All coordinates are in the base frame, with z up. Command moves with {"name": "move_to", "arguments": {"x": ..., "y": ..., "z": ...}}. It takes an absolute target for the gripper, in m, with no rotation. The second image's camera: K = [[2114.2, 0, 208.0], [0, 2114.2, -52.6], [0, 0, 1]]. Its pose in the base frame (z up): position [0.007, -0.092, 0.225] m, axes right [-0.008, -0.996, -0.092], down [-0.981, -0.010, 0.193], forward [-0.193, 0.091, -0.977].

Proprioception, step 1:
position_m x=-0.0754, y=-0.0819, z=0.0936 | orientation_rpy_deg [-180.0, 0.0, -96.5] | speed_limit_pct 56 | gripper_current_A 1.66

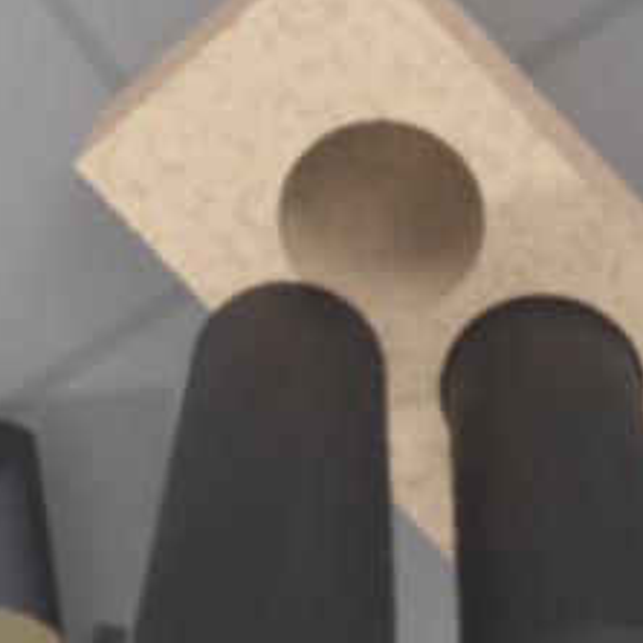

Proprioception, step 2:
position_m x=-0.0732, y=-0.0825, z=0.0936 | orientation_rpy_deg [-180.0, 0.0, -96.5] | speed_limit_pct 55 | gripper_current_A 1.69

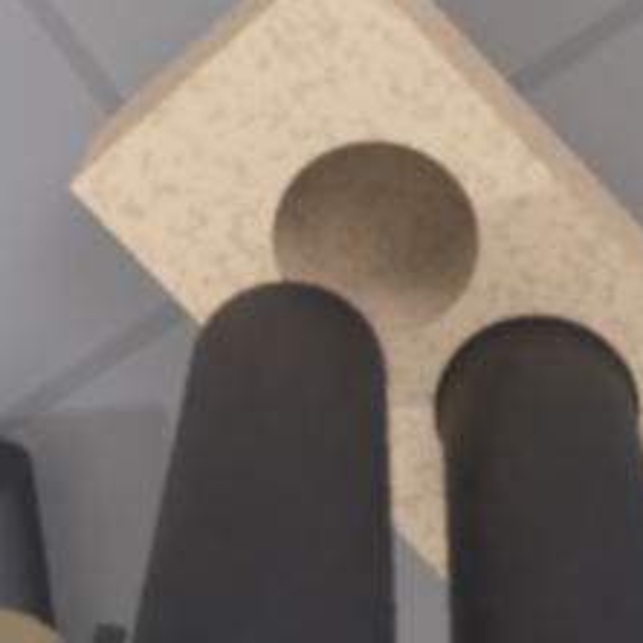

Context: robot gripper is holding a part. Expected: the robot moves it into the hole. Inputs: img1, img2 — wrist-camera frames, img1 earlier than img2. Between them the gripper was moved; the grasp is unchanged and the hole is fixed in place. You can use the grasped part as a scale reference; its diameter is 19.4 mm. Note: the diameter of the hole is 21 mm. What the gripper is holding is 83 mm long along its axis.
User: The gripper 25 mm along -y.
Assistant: {"name": "move_to", "arguments": {"x": -0.0732, "y": -0.1075, "z": 0.0936}}
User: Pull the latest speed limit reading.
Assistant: 55%
